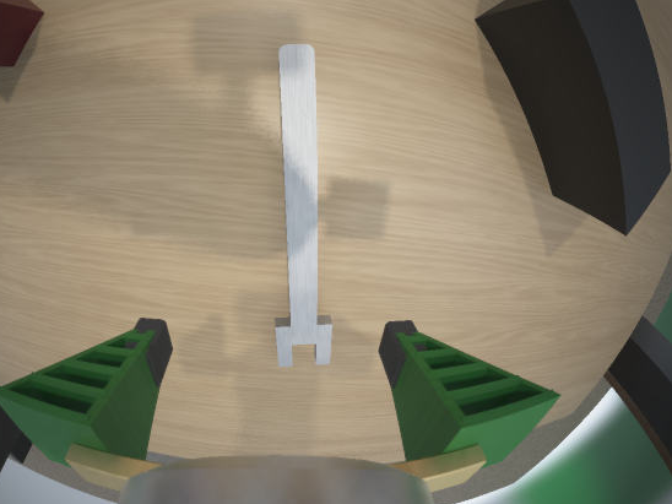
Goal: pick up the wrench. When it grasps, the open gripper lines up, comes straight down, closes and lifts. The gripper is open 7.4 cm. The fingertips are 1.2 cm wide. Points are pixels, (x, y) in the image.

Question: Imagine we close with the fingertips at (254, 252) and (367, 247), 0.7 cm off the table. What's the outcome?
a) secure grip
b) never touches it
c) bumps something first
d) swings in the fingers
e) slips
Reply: a
